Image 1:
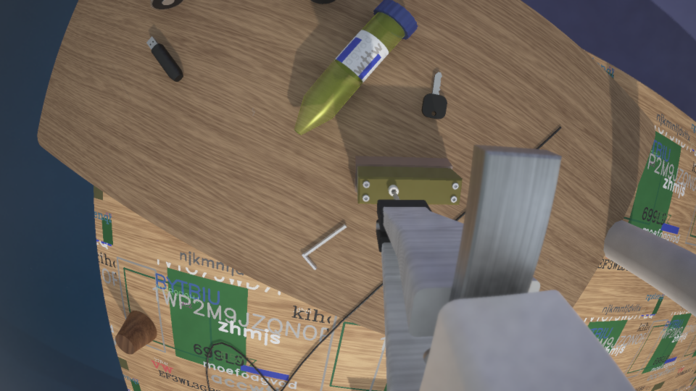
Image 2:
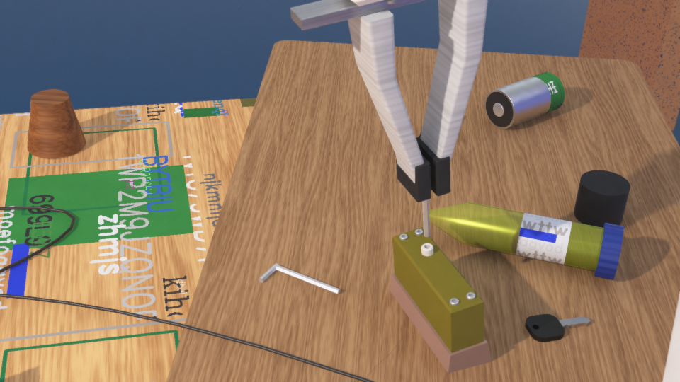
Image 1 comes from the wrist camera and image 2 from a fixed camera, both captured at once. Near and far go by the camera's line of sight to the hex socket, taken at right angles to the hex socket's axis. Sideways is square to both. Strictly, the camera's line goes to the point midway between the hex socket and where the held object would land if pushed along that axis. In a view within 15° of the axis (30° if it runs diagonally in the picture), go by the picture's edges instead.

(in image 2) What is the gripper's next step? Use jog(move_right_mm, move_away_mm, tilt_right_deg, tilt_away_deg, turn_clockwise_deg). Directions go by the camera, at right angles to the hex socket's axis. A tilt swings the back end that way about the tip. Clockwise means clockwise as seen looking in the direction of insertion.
jog(0.0, 0.0, 0, 1, 0)
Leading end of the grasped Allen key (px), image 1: (395, 195)
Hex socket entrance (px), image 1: (393, 191)
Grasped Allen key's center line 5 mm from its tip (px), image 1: (396, 198)
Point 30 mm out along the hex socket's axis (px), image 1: (400, 208)
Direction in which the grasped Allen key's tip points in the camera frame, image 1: [0.00, -0.34, 0.94]
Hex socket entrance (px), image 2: (427, 246)
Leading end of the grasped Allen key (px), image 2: (426, 235)
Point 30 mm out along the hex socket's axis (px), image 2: (425, 203)
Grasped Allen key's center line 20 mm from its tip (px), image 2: (425, 207)
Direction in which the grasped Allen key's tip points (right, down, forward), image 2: [0.09, 0.81, 0.58]
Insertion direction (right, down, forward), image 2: [0.08, 0.82, 0.57]
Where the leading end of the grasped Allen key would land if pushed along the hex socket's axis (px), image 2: (427, 246)
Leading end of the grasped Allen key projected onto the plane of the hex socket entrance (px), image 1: (393, 191)
